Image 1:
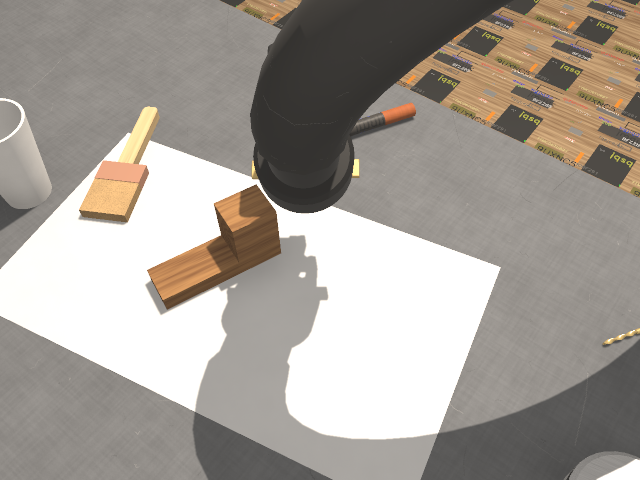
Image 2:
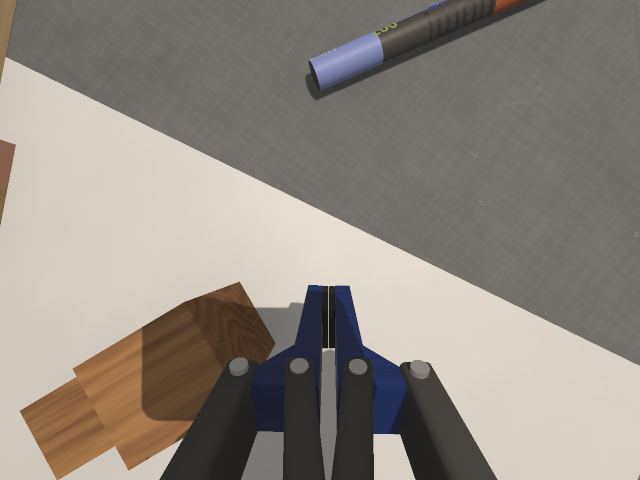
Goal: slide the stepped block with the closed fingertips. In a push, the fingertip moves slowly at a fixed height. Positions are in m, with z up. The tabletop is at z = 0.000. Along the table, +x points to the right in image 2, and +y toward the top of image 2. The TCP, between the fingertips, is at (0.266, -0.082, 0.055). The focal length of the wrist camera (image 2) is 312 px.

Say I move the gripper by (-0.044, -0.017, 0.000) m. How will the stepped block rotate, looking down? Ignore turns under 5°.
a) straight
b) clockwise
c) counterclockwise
a

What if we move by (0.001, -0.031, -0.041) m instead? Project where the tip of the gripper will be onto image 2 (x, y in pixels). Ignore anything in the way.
(330, 351)

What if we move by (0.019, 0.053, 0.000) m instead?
(378, 166)

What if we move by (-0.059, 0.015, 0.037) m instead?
(108, 273)

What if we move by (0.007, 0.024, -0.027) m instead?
(343, 242)

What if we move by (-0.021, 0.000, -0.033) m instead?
(284, 292)

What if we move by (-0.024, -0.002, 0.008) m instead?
(262, 313)

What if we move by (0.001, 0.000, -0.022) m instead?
(330, 295)
